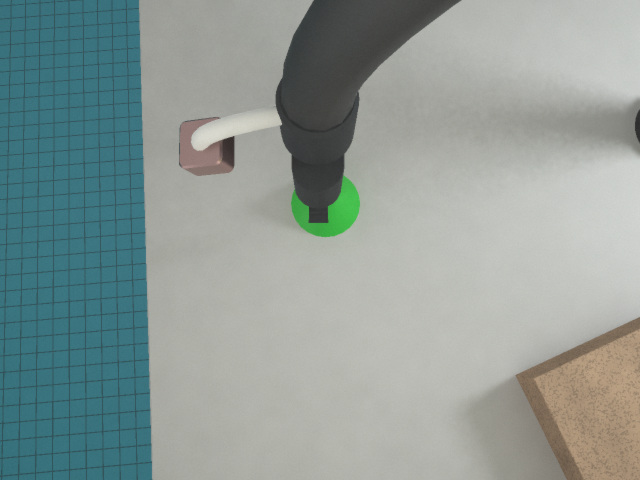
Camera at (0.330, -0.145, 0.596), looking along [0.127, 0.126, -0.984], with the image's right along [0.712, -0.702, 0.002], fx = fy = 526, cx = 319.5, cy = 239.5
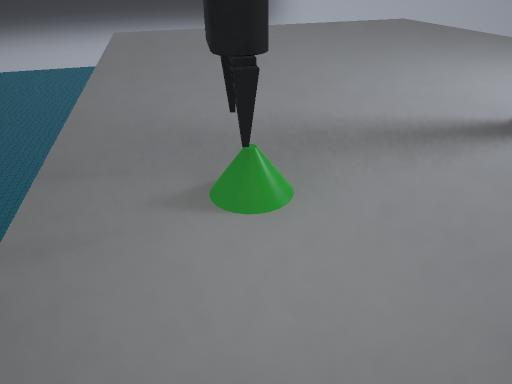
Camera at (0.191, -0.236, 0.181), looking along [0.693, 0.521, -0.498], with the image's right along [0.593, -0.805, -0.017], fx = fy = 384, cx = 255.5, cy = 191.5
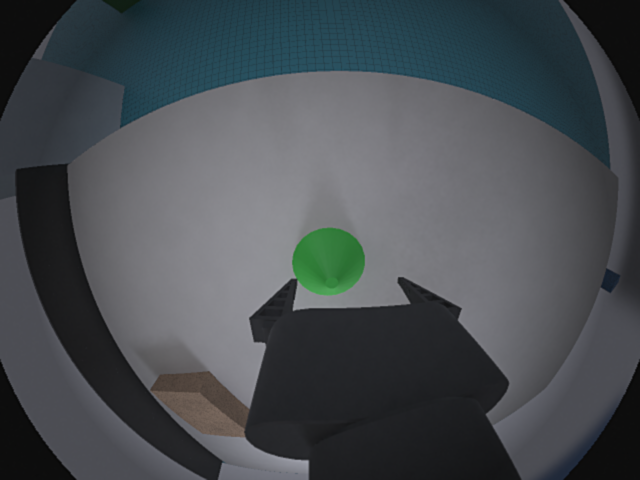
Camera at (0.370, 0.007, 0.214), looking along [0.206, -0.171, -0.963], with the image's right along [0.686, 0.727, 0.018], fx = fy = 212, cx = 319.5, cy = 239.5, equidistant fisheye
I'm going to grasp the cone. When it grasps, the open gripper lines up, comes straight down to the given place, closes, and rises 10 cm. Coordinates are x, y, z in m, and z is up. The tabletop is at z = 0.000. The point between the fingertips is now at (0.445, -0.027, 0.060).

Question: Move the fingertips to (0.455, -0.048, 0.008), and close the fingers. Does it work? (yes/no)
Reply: no

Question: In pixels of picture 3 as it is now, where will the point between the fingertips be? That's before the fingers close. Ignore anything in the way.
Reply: (333, 277)
